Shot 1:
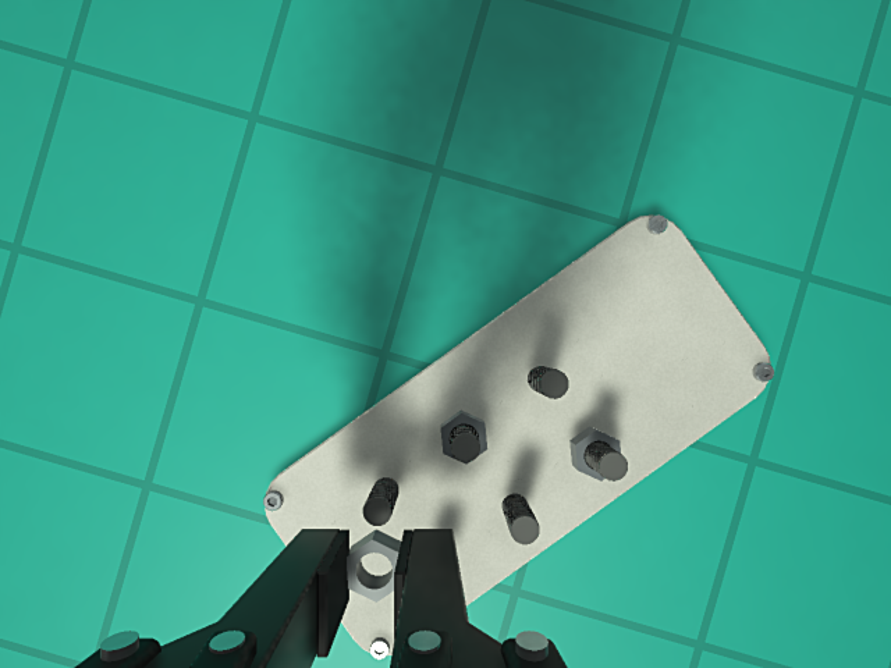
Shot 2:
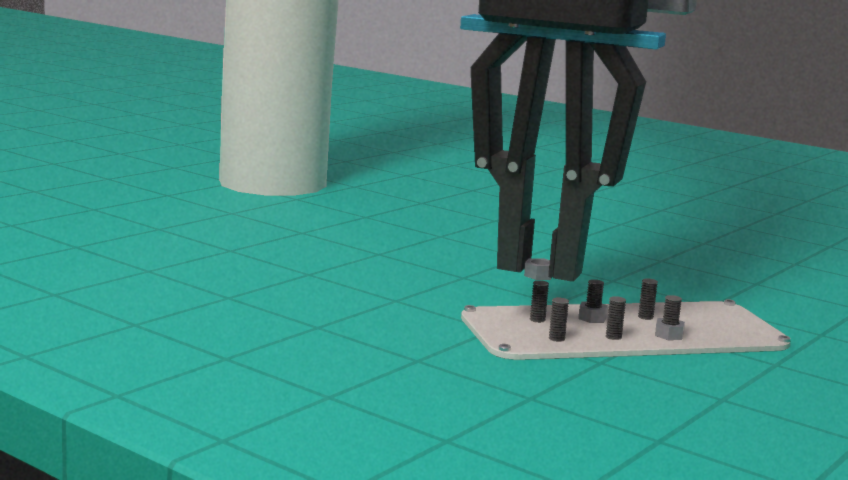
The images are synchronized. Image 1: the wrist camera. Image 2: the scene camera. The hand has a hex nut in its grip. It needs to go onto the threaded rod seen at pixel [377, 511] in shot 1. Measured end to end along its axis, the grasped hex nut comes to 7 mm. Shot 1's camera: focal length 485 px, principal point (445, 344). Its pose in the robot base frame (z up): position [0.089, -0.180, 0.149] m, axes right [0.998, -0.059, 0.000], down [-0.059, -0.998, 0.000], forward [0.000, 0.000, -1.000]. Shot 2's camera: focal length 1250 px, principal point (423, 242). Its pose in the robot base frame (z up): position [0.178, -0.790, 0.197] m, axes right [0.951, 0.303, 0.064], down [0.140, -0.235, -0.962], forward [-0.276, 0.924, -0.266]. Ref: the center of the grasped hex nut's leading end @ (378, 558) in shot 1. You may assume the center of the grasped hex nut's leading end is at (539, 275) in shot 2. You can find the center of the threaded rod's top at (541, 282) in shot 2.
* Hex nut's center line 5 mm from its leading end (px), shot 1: (375, 567)
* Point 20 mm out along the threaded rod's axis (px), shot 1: (364, 543)
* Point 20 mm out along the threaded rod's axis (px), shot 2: (544, 242)
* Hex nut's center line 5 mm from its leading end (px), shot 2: (539, 265)
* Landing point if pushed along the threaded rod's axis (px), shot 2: (537, 288)
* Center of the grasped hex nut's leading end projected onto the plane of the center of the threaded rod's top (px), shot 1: (381, 548)

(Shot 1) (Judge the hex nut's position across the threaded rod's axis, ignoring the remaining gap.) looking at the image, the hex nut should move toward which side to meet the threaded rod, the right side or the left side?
the left side

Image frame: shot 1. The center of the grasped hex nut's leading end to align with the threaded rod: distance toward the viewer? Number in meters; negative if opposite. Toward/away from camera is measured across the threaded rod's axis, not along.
+0.0086

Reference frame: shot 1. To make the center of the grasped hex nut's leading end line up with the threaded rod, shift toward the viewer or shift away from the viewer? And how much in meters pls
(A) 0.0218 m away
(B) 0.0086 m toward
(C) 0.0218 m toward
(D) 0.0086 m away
B
